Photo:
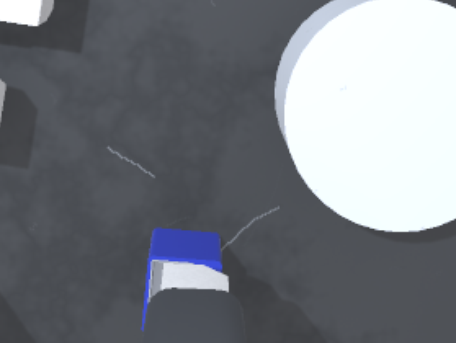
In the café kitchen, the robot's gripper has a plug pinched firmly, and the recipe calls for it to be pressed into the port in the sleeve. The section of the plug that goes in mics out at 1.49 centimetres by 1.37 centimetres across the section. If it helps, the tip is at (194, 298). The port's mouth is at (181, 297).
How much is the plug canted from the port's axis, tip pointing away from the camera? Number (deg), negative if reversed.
0
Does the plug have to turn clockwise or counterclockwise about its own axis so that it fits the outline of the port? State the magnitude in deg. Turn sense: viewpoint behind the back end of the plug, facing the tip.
Clockwise, 2°
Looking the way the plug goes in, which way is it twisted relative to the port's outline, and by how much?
Counterclockwise, 2°
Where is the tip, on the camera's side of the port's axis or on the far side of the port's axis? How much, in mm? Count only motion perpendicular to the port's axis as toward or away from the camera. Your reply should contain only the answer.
Camera's side, 5.5 mm
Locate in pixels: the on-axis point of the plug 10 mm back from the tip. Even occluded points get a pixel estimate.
(193, 325)
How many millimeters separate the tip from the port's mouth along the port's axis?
10.4 mm
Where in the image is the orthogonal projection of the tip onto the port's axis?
(180, 323)
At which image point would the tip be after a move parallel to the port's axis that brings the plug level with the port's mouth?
(194, 274)
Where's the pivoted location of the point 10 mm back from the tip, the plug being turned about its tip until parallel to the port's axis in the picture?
(193, 325)
